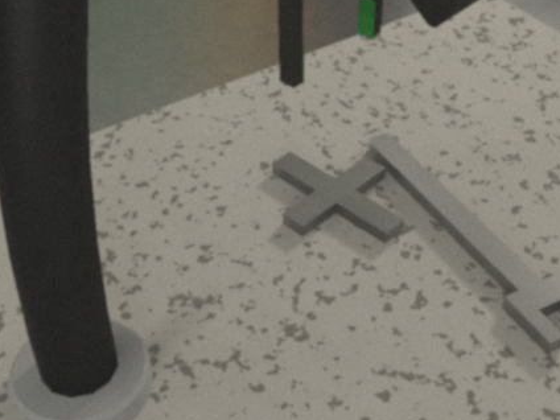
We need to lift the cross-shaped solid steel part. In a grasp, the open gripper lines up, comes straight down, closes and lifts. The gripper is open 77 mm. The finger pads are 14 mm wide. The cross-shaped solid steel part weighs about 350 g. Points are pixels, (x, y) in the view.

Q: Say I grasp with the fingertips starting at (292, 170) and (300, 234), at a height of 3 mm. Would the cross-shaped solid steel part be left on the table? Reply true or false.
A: true
